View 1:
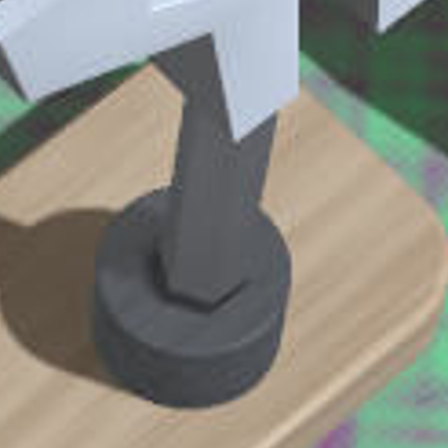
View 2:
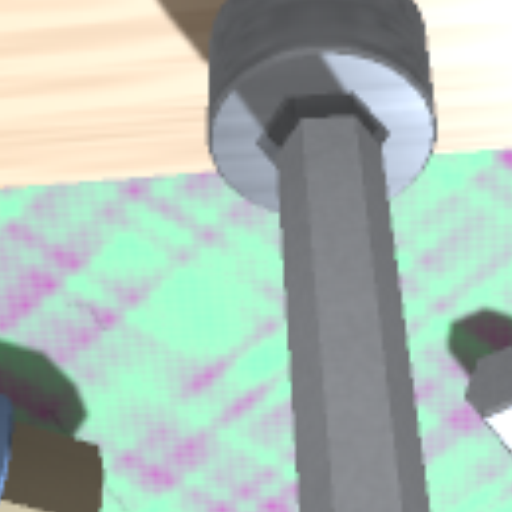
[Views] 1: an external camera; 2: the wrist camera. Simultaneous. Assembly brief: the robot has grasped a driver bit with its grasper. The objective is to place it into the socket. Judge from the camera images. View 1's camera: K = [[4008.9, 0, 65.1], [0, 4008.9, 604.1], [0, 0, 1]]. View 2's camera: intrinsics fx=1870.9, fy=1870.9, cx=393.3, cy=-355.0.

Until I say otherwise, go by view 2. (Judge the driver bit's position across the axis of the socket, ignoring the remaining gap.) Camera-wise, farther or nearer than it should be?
Farther

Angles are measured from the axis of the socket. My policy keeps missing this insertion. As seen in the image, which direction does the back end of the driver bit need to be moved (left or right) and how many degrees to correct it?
Left, 2.0 degrees

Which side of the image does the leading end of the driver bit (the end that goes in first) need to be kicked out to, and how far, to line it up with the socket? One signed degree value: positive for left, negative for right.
-2.0°
